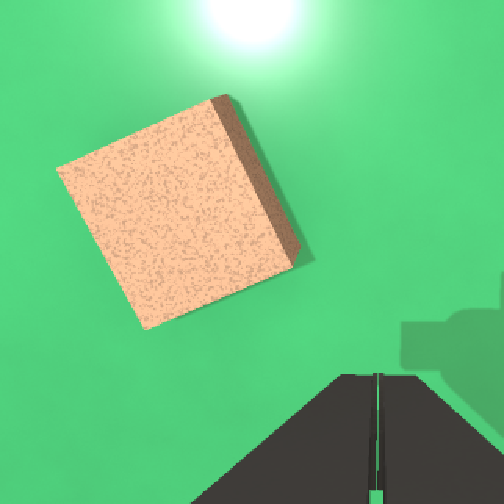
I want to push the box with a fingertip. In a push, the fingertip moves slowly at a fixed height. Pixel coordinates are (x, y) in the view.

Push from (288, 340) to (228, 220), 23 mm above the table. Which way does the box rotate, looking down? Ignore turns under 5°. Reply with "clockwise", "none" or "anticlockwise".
anticlockwise
